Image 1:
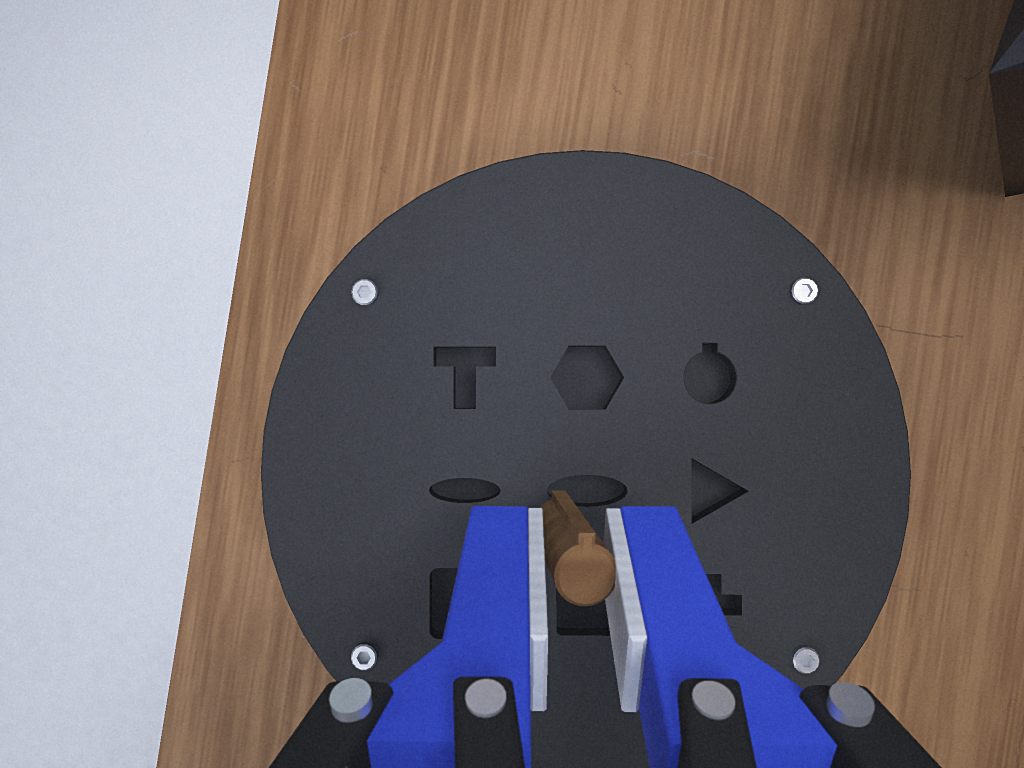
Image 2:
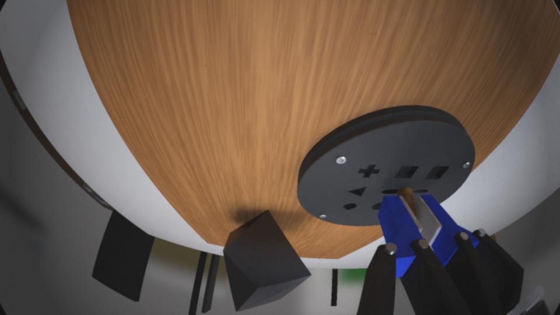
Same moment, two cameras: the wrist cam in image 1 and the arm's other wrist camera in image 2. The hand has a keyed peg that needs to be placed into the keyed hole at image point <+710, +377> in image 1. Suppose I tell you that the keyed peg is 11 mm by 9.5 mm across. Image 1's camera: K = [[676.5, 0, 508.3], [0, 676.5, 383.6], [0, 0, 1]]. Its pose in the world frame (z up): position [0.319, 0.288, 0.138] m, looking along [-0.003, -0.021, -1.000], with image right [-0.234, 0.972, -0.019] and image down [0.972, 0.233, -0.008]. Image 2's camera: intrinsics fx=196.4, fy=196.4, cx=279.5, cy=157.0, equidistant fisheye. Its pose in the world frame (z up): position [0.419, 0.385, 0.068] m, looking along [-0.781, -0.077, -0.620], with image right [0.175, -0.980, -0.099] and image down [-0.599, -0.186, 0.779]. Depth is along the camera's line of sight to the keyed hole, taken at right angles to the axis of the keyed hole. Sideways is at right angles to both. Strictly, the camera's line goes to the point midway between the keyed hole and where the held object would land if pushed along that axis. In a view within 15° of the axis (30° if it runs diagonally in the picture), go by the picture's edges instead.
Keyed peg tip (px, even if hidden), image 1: (557, 523)
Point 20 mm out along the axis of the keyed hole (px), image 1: (745, 375)
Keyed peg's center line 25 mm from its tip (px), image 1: (586, 574)
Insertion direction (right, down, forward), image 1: [0.02, 0.01, 1.00]
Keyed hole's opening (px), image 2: (349, 206)
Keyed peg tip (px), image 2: (404, 191)
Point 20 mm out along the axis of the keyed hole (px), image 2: (351, 234)
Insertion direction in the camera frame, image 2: [0.10, -0.78, 0.62]
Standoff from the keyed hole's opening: 2.9 mm
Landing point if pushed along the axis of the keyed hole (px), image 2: (403, 187)
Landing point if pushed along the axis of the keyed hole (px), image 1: (556, 520)
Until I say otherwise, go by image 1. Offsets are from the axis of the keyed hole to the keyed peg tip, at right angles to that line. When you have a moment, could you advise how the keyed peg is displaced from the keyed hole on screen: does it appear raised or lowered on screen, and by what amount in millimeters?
Lowered, 26.7 mm
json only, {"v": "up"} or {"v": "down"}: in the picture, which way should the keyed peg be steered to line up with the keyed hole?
{"v": "up"}
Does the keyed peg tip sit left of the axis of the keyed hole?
Yes
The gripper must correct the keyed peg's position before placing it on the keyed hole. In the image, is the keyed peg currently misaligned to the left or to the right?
To the left
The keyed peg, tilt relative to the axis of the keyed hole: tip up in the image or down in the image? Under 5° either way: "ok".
Up
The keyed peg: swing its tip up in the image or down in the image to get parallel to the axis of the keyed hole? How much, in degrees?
Down, 6°
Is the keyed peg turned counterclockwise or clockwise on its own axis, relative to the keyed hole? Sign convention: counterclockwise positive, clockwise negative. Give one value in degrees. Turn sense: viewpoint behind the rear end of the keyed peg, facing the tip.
0
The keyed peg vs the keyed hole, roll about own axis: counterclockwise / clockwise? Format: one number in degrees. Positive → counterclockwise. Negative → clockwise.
0
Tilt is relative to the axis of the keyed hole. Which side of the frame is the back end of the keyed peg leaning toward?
Right
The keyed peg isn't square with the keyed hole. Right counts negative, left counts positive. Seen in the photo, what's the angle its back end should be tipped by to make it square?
7°
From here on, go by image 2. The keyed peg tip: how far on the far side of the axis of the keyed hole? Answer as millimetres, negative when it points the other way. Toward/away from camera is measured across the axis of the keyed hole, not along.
-12.3
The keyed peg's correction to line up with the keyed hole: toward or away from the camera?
Away
